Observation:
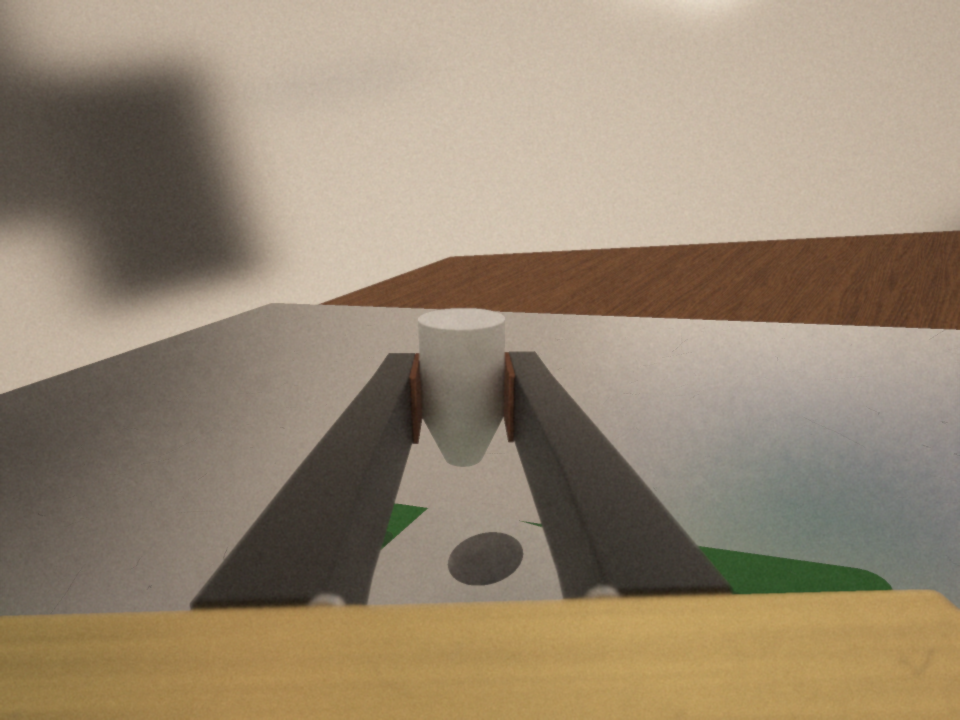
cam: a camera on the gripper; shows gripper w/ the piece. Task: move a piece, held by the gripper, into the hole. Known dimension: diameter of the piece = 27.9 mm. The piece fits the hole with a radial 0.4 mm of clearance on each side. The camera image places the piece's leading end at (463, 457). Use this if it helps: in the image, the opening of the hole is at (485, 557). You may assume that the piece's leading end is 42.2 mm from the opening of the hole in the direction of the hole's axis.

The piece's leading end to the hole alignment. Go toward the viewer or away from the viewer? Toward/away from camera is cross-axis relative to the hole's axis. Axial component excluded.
toward
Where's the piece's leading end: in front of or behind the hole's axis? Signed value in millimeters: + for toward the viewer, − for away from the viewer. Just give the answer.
-2
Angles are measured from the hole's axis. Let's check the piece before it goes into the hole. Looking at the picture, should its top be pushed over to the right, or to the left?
Left
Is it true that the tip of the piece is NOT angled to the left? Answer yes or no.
no
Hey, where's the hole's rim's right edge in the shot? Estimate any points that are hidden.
(522, 547)
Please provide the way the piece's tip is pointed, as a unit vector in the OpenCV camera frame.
[0.00, 0.94, 0.33]
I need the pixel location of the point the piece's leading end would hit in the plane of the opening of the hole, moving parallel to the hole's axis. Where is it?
(485, 553)
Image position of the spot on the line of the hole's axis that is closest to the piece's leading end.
(463, 460)
